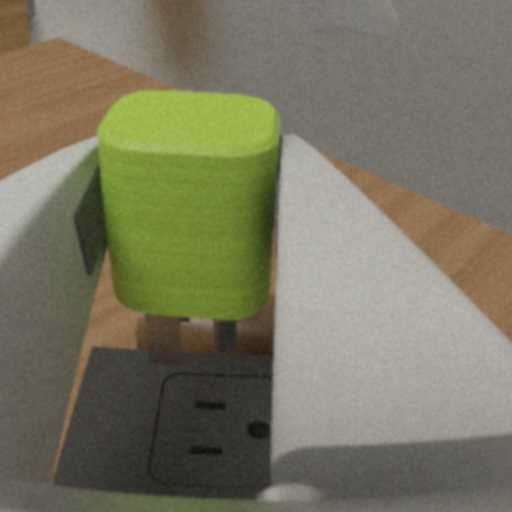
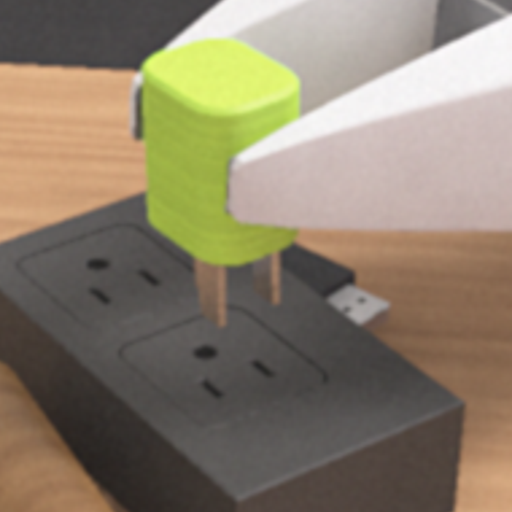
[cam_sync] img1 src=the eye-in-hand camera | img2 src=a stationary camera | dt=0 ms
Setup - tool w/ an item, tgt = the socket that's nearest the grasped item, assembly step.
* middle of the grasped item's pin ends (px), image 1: [195, 342]
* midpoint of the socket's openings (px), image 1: [232, 427]
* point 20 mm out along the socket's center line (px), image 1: [228, 368]
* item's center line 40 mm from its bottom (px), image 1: [191, 169]
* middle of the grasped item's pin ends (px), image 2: [224, 297]
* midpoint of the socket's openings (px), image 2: [221, 364]
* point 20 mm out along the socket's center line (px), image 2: [223, 283]
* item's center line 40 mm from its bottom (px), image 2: [220, 117]
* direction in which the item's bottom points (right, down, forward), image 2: [0.09, 0.85, 0.53]
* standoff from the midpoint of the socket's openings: 22.1 mm
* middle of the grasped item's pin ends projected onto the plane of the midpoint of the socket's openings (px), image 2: [222, 388]
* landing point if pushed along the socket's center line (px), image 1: [203, 410]
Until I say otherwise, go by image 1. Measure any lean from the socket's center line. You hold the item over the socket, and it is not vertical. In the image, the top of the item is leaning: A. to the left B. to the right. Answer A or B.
B
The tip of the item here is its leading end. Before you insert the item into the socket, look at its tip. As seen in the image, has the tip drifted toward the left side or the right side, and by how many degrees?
The left side, 2 degrees
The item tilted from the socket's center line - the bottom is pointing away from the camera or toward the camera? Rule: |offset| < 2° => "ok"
ok
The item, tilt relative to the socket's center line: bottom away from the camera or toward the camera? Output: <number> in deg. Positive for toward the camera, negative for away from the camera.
1
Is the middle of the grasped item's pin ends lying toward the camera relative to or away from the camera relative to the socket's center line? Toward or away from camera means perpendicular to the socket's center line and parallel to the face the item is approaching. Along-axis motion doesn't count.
away
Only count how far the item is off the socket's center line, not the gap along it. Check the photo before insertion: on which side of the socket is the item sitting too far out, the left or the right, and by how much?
The left, 6.1 mm
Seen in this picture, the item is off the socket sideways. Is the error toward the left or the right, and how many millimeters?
Toward the left, 6.1 mm
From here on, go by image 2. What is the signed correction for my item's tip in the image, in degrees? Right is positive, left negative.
-2°
